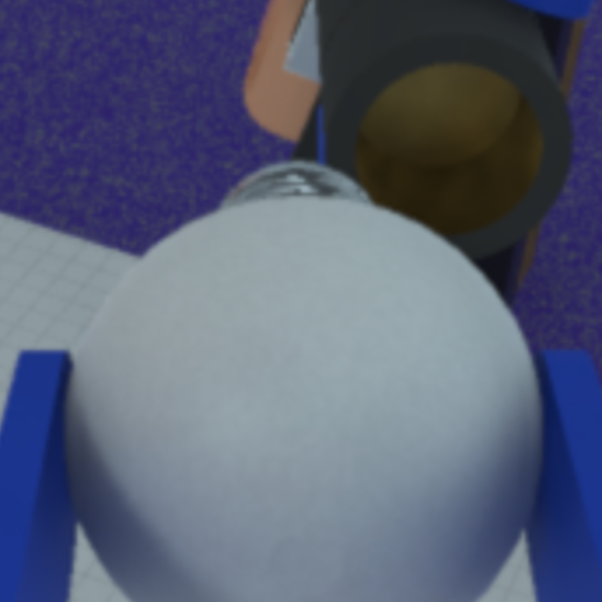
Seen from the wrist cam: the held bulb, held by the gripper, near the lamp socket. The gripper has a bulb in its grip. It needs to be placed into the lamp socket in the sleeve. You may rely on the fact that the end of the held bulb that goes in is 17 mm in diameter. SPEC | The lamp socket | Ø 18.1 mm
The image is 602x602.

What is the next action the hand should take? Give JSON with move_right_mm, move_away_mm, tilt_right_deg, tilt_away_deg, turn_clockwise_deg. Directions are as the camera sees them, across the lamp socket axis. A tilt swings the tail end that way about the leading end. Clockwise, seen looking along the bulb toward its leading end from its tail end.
{"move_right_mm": 15.5, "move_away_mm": -5.0, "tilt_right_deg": 0, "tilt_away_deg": 3, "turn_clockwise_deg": 0}
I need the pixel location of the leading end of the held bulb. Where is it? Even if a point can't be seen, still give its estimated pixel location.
(296, 238)
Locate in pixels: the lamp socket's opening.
(448, 152)
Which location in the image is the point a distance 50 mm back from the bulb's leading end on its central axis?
(303, 508)
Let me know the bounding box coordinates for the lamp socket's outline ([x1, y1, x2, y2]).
[355, 63, 541, 236]
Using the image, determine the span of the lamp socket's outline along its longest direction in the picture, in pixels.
188 px
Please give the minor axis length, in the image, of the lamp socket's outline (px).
170 px
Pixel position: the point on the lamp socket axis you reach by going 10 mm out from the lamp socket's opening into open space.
(456, 195)
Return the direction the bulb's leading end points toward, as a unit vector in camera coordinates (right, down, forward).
[0.02, -0.49, 0.87]
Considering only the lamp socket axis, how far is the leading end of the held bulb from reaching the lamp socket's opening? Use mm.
4.9 mm
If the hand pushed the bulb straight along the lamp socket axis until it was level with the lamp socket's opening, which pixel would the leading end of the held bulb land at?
(296, 217)
